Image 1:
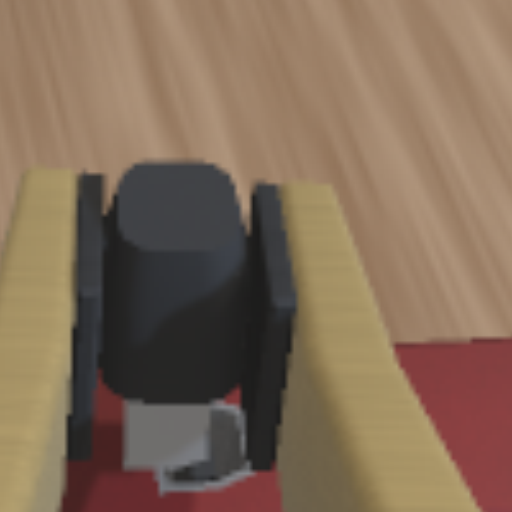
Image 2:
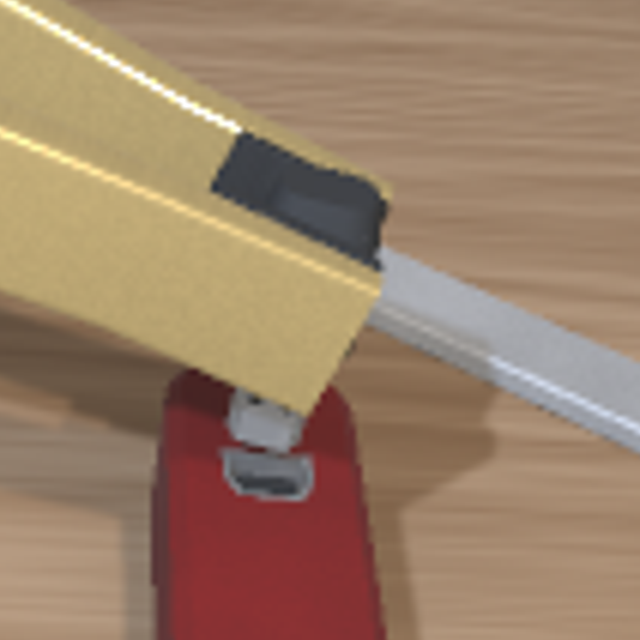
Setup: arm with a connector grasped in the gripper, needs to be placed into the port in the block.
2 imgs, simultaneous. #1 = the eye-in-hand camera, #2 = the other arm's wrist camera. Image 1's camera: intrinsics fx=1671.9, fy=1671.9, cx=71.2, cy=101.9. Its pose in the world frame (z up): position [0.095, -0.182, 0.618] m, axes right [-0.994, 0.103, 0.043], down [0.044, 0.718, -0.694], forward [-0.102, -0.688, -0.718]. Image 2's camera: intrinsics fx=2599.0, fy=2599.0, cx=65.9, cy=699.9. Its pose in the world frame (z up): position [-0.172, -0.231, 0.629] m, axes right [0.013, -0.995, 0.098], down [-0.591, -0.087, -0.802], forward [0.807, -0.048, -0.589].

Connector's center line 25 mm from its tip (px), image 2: (320, 221)
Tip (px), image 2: (263, 432)

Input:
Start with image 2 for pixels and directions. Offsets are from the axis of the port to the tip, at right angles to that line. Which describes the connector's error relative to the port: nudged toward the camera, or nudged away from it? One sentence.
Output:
It's nudged away from the camera.

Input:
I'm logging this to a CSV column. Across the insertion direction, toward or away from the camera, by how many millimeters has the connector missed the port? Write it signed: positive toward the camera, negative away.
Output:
-4
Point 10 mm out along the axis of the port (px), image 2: (282, 394)
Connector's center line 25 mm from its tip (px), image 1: (175, 240)

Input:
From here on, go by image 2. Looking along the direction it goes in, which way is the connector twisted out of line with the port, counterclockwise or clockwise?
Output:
It's twisted 8° clockwise out of line.

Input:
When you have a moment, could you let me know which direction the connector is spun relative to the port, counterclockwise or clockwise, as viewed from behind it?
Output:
Clockwise
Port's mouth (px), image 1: (201, 442)
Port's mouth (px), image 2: (268, 475)
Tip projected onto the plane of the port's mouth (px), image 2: (258, 456)
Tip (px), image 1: (164, 435)
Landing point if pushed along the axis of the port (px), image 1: (162, 453)

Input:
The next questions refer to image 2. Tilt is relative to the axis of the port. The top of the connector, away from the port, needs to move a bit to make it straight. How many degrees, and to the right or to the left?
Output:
5° to the left

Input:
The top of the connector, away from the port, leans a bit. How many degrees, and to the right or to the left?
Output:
5° to the right
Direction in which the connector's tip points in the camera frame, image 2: [-0.19, 0.81, 0.55]

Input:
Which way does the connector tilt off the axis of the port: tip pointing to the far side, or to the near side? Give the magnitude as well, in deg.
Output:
Near side, 3 degrees

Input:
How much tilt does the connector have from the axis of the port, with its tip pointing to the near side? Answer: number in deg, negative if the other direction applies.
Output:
+3
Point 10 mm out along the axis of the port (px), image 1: (212, 380)

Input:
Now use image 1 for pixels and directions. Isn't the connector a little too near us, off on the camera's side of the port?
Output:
Yes

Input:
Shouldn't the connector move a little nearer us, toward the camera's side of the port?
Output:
No

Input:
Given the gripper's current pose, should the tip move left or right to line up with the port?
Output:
Right

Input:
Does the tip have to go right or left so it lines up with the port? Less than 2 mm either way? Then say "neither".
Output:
Right
